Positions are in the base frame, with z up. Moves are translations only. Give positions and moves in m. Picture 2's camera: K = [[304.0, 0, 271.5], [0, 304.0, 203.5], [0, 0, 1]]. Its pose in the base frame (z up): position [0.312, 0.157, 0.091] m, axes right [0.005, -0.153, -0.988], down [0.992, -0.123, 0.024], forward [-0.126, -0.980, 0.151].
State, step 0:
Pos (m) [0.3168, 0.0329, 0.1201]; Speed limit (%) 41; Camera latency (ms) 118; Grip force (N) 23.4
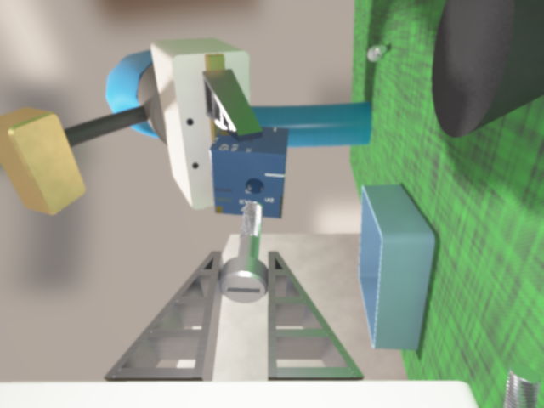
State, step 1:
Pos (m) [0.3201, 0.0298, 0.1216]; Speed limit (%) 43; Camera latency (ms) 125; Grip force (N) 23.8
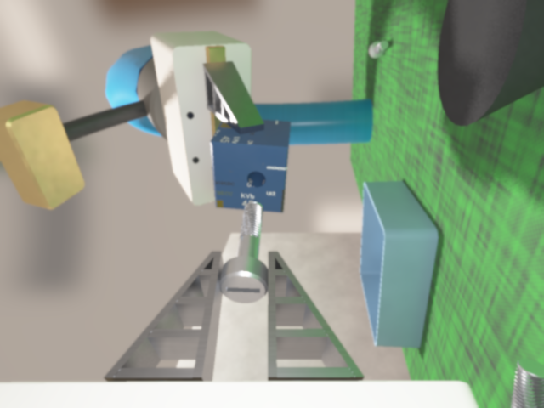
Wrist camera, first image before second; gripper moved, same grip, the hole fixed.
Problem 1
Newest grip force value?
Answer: 23.8 N
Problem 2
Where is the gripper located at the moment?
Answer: [0.3201, 0.0298, 0.1216]
